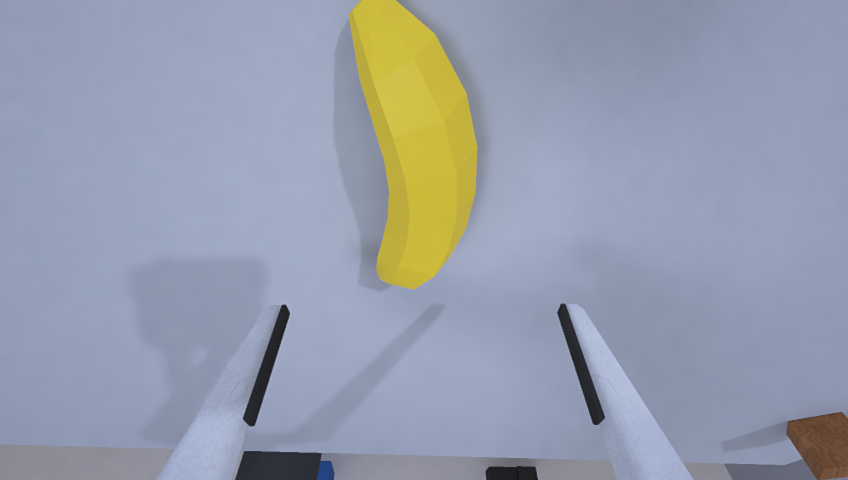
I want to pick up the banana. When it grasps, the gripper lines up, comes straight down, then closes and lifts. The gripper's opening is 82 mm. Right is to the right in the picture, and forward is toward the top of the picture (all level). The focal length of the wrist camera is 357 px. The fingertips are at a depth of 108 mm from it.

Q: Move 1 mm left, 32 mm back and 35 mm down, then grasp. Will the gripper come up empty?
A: Yes.
